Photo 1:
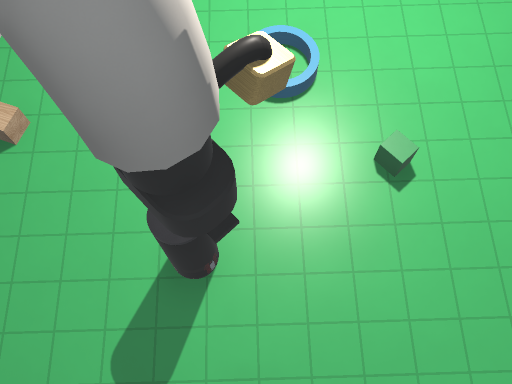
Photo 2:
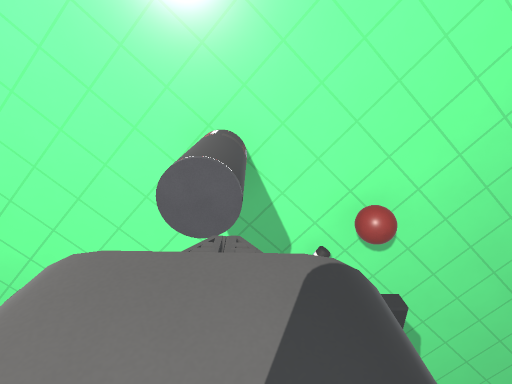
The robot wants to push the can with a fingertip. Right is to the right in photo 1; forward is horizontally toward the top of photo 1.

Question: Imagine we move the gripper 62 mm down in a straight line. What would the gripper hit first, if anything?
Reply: The can
